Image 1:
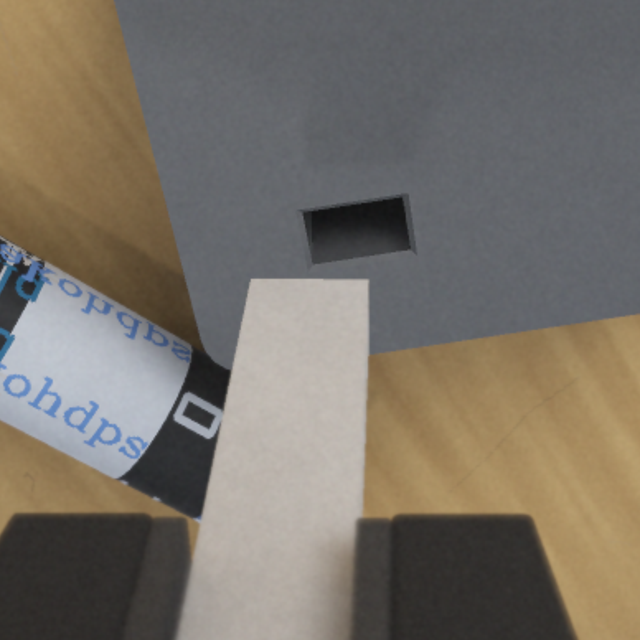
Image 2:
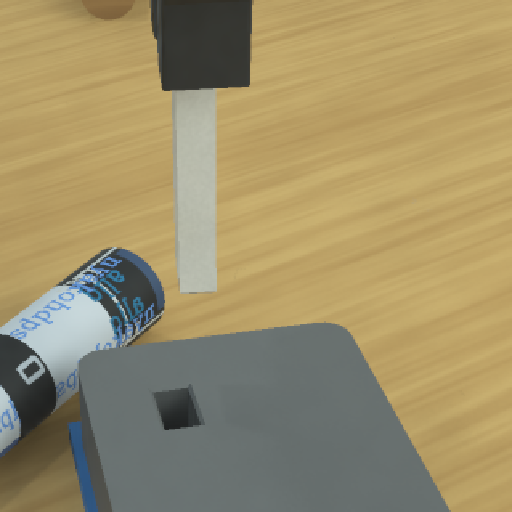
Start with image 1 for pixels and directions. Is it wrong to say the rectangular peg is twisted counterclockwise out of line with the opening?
Yes
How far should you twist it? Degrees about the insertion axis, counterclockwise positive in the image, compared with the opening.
+8
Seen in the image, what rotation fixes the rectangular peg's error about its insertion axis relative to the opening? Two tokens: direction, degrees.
anticlockwise 8
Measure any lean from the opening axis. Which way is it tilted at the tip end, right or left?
right
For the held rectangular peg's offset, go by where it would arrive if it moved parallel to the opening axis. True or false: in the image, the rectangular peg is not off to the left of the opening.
False
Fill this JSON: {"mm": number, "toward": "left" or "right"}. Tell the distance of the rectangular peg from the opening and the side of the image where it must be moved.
{"mm": 5.3, "toward": "right"}
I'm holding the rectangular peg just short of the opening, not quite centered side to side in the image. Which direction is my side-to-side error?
Leftward.
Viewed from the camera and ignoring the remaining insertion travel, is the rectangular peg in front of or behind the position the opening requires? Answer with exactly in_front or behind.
in_front
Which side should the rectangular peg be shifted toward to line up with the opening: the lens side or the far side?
the far side
